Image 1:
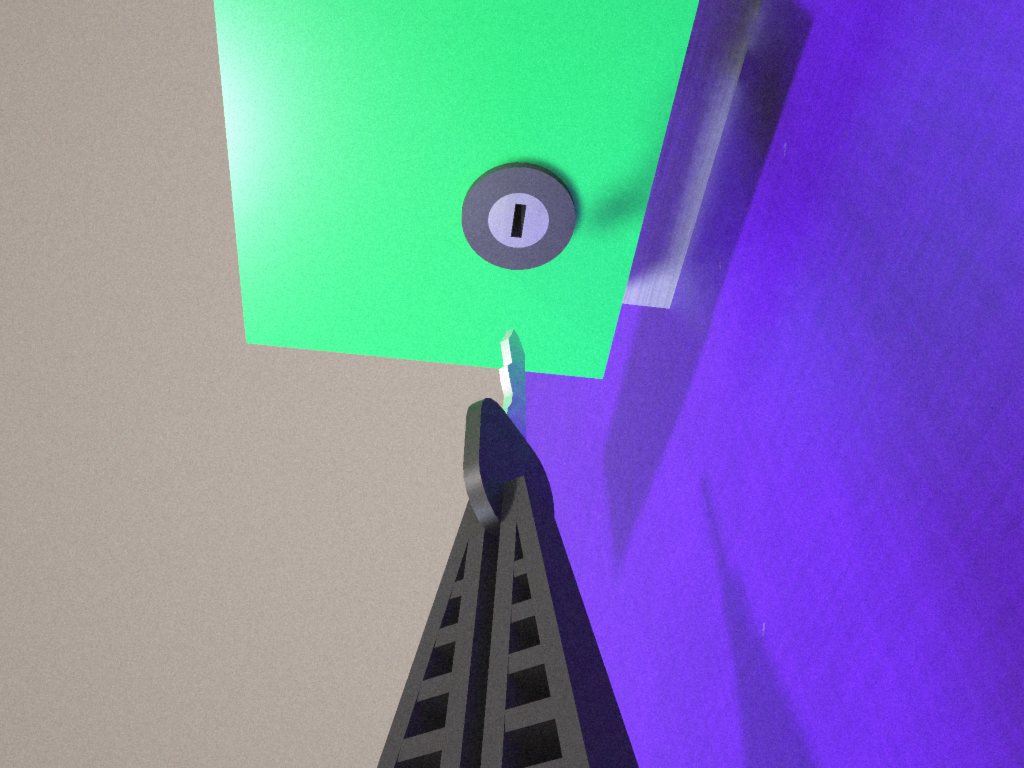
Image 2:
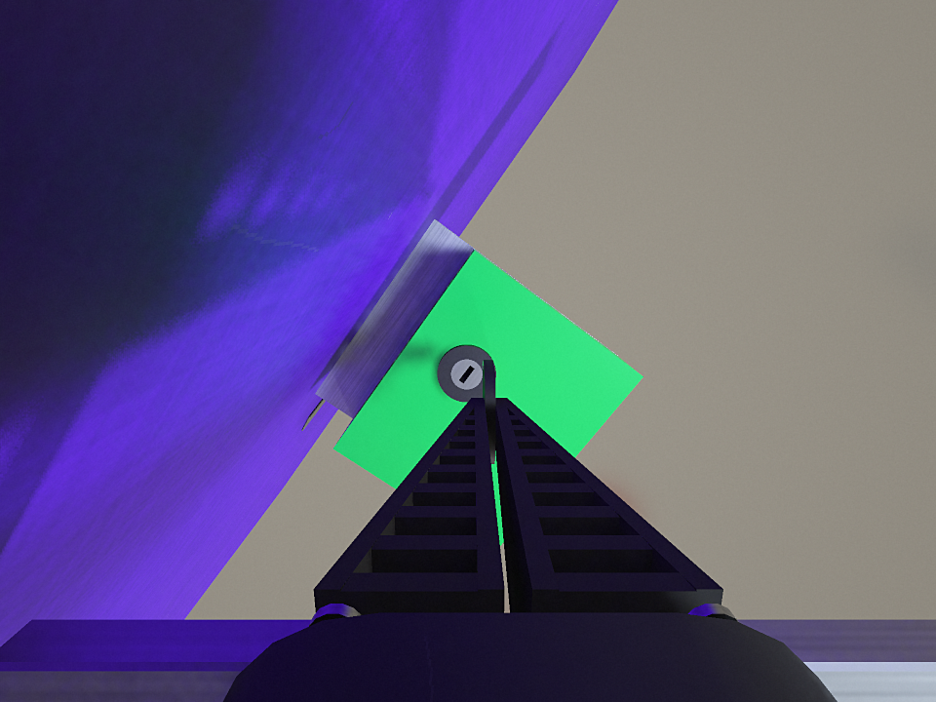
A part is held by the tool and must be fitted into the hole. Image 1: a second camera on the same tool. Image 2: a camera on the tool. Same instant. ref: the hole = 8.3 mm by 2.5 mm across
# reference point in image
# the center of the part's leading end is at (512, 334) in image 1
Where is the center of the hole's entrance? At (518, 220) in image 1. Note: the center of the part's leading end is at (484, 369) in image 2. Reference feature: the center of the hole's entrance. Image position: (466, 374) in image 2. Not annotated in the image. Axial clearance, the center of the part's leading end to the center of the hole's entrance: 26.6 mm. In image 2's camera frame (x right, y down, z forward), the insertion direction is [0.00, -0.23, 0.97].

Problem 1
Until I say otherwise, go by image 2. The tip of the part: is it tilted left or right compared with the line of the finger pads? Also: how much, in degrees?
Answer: 0 degrees

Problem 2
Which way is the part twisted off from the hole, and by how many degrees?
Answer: Counterclockwise, 36°

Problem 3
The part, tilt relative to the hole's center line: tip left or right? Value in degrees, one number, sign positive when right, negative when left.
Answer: 0

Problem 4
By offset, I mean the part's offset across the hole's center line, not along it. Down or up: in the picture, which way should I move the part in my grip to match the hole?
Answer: down

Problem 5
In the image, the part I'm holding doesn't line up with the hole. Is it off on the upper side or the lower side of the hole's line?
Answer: upper
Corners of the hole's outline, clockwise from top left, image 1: (515, 203), (526, 204), (521, 237), (510, 236)
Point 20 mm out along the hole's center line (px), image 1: (519, 267)
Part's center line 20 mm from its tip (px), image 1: (512, 395)
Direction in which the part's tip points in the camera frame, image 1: [0.00, -0.63, 0.77]
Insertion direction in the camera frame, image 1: [0.00, -0.63, 0.77]
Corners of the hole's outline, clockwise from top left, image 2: (470, 365), (474, 368), (463, 383), (458, 380)
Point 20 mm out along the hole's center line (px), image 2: (466, 388)
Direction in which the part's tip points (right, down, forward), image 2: [0.00, -0.23, 0.97]
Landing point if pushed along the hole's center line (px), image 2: (483, 352)
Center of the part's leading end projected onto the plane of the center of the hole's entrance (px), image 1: (512, 267)
